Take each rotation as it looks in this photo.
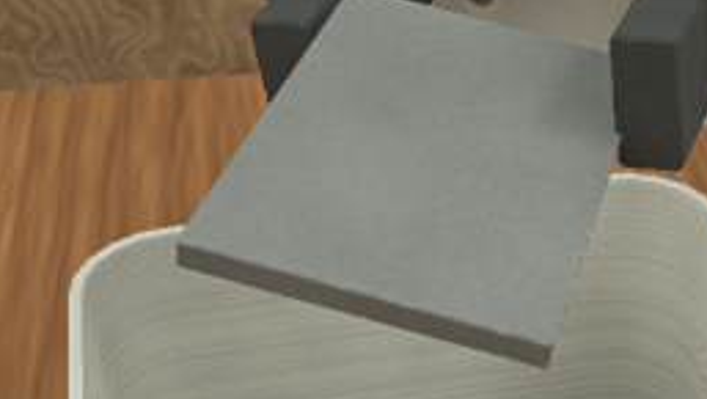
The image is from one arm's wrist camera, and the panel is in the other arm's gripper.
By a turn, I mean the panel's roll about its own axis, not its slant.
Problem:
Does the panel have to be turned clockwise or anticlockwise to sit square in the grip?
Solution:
Anticlockwise
